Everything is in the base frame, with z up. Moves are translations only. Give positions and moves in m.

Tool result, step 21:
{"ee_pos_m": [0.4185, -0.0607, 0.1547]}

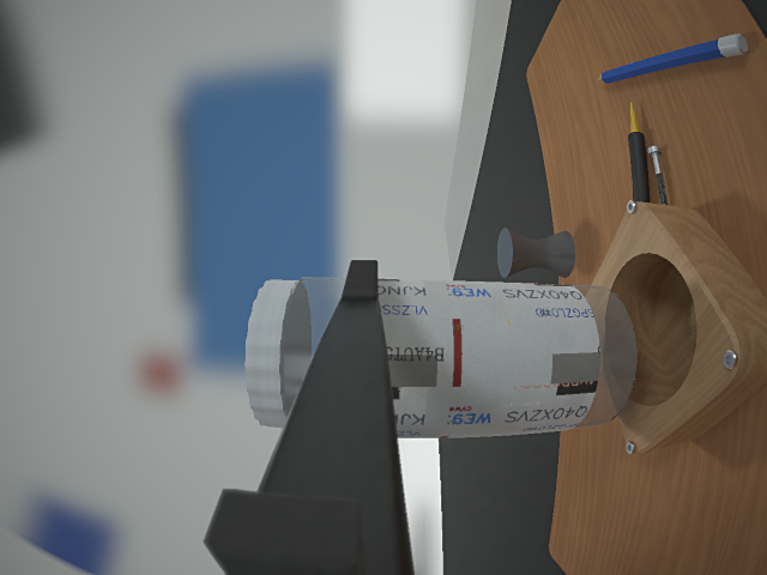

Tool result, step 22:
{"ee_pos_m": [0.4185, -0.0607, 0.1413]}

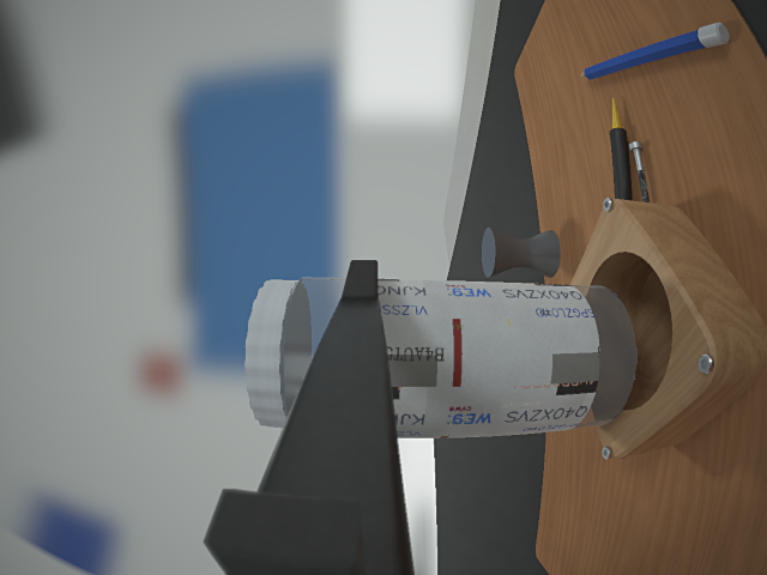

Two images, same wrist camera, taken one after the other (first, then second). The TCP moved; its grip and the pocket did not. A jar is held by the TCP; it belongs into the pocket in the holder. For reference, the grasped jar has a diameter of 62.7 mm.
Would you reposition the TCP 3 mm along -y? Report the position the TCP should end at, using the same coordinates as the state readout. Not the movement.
[0.4185, -0.0637, 0.1413]
